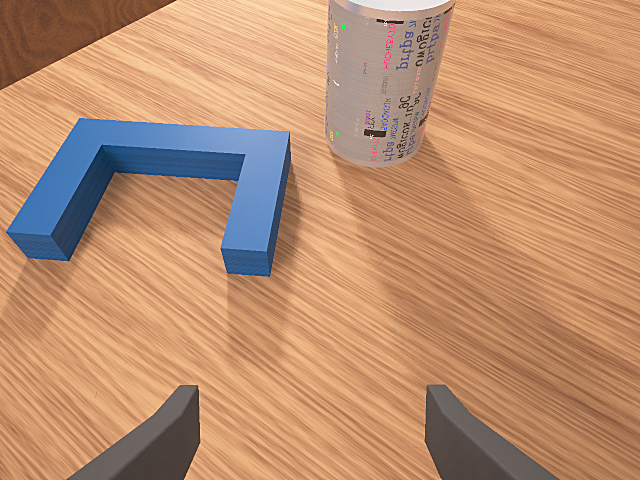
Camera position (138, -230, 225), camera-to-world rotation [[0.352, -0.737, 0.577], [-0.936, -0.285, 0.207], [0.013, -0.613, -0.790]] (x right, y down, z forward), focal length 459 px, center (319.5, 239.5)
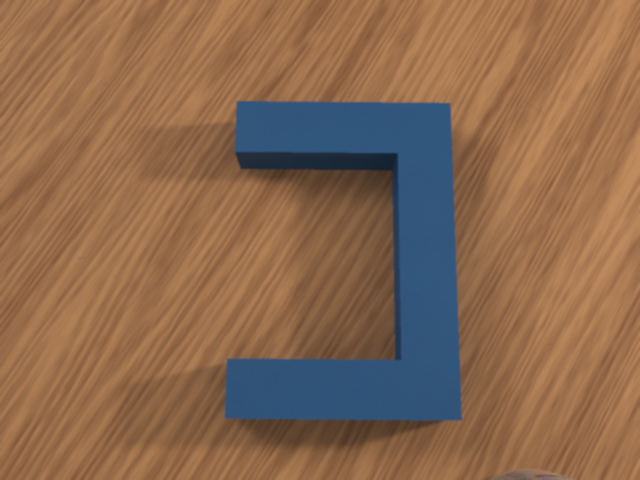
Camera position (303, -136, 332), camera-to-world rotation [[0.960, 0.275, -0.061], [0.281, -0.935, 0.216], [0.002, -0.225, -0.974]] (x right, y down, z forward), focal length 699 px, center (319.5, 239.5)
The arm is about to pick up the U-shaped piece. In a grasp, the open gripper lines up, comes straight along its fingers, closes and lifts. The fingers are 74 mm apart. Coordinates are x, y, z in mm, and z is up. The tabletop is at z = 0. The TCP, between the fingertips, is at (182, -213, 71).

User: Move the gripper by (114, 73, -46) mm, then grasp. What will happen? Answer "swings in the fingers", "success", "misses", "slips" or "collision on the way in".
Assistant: success
